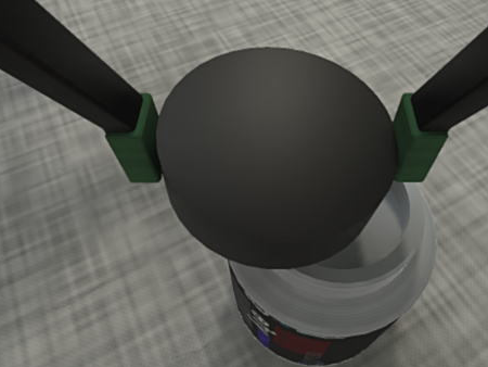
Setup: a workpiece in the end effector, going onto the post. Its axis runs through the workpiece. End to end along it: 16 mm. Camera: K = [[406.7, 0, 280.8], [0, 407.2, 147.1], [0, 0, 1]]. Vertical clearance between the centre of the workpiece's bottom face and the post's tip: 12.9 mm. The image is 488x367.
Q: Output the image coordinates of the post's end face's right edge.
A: (422, 212)
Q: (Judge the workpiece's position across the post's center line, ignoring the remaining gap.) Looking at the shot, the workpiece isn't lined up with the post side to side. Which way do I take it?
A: Right
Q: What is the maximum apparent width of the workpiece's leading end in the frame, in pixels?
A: 214 px
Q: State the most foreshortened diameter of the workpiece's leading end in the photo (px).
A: 180 px
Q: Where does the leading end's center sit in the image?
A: (274, 165)
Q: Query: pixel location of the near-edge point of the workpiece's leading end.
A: (251, 267)
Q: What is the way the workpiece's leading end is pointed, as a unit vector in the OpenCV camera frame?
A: [-0.11, 0.58, 0.81]
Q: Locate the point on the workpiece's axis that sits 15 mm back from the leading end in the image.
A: (280, 131)
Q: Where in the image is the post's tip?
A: (336, 197)
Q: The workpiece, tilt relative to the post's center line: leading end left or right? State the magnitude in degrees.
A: left, 4.5°
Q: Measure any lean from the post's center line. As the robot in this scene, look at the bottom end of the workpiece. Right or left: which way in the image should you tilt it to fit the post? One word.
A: right
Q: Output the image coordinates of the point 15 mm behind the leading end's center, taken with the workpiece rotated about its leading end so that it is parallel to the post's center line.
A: (275, 131)
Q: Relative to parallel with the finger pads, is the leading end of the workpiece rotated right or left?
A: left
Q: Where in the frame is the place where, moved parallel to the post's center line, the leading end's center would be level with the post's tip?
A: (273, 188)
